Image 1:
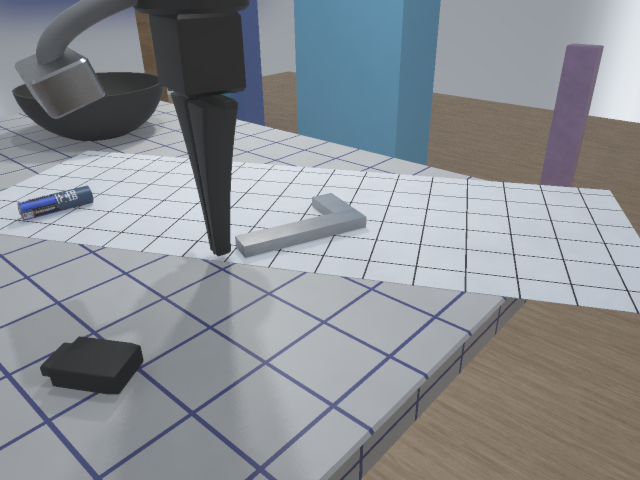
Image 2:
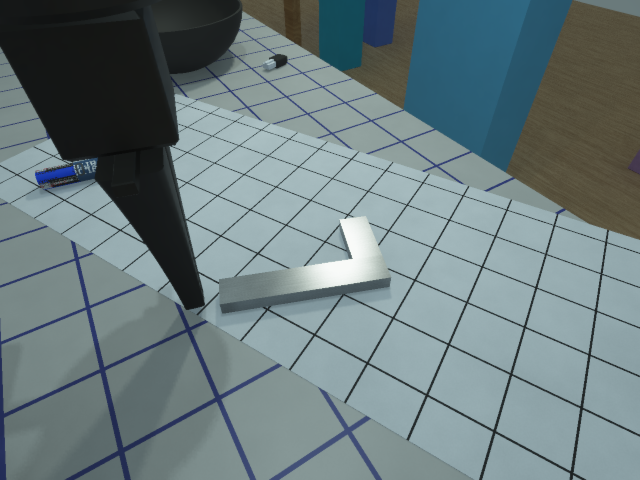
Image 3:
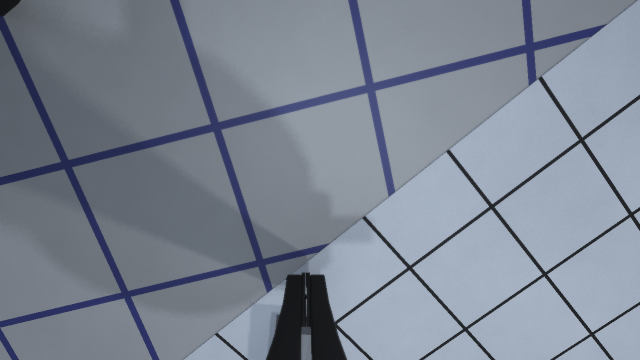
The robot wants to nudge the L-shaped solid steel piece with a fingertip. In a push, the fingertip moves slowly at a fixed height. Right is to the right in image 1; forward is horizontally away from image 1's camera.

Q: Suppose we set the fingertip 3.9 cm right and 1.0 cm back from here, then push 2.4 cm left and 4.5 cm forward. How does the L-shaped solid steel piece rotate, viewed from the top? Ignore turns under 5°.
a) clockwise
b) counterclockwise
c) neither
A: a
